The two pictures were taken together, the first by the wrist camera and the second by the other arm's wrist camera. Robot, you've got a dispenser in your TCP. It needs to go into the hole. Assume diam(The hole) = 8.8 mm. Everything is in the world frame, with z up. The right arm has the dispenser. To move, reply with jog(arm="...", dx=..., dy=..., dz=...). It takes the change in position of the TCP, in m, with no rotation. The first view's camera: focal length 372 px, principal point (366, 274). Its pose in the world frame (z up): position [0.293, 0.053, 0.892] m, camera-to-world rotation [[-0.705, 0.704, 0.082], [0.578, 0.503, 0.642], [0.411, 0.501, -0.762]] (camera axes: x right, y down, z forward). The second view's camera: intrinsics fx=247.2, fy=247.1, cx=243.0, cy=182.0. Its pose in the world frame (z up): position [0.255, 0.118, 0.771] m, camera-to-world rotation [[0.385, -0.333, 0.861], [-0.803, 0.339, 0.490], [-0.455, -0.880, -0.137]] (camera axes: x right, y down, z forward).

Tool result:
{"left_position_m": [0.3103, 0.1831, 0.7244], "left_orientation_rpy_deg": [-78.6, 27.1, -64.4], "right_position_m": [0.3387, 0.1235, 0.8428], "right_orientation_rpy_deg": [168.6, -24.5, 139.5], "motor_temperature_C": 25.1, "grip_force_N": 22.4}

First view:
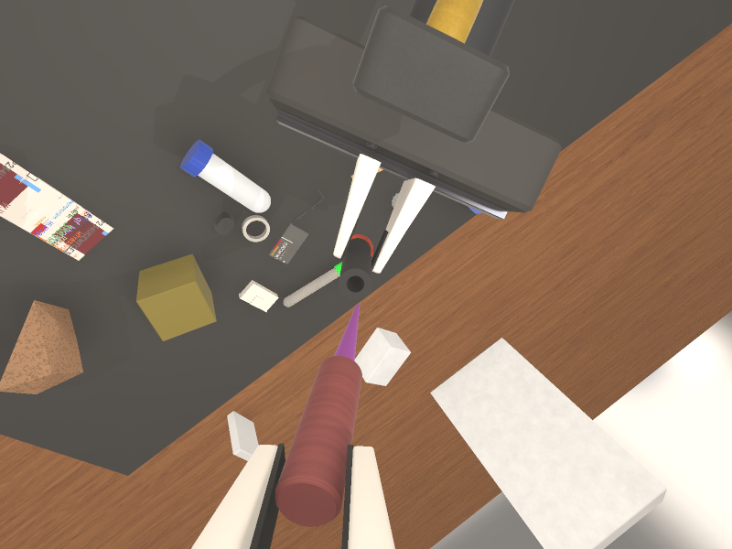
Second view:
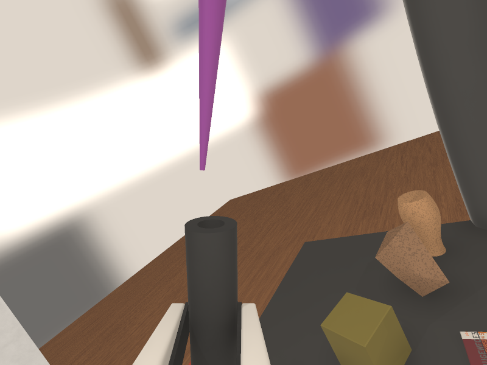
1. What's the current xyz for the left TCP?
[0.3103, 0.1831, 0.7244]
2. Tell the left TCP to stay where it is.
jog(arm="left", dx=0.0000, dy=0.0000, dz=0.0000)
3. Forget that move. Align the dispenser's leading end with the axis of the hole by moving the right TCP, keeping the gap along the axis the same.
jog(arm="right", dx=-0.0011, dy=-0.0032, dz=-0.0012)
